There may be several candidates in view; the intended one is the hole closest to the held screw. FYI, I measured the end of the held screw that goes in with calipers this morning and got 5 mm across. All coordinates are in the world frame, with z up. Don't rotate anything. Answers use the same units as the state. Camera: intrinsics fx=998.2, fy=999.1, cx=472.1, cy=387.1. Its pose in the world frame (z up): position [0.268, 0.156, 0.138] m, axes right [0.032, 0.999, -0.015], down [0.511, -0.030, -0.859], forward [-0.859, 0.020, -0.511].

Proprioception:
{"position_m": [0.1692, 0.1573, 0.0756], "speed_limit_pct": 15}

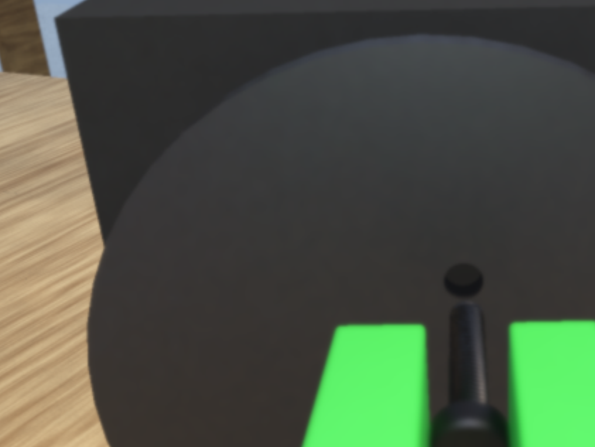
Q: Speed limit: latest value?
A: 15%

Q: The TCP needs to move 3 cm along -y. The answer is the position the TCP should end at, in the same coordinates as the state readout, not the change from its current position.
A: [0.1692, 0.1273, 0.0756]
